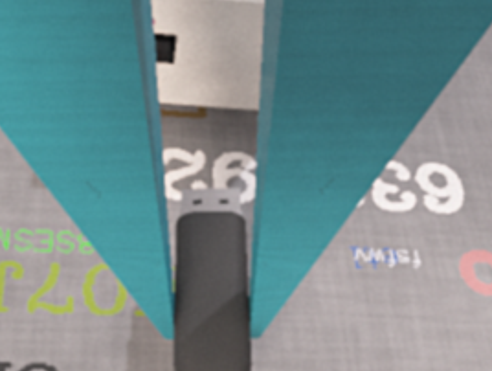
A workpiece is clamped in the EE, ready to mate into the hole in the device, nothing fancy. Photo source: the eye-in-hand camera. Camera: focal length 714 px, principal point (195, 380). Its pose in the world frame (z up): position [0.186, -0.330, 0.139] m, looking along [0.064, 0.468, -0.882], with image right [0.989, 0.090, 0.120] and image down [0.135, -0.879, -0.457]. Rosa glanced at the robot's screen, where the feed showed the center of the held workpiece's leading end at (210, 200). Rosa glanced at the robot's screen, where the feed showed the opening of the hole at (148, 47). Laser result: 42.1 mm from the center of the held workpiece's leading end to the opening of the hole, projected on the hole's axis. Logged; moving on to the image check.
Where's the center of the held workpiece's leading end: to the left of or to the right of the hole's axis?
Right
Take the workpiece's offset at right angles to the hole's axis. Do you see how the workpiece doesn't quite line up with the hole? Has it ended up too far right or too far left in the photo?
It's ended up too far right.
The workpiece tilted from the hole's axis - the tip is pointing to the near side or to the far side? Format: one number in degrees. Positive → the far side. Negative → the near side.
1.3
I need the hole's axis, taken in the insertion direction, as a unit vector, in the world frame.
[-0.12, 0.99, 0.00]
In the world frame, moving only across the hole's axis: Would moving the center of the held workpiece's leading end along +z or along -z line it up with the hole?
+z
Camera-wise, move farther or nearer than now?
Nearer
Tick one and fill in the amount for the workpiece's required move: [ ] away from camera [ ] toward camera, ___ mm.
Toward camera, 5.3 mm
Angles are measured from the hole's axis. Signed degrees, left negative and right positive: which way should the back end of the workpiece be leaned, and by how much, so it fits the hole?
+1.8°
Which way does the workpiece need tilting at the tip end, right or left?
Left
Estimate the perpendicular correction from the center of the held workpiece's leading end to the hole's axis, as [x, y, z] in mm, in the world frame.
[-13.4, -1.6, 3.7]
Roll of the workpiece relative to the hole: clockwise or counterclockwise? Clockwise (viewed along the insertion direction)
Counterclockwise
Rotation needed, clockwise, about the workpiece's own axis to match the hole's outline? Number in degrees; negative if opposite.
8.4
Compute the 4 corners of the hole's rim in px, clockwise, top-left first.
(121, 29), (177, 34), (174, 64), (120, 59)
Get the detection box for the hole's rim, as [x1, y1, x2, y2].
[120, 29, 177, 64]
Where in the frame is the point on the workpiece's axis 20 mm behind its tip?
(211, 275)
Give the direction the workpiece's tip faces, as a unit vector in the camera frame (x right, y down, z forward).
[0.00, -0.88, 0.48]
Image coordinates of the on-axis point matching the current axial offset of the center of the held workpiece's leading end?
(148, 184)
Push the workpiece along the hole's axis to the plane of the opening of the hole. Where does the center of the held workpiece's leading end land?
(203, 65)
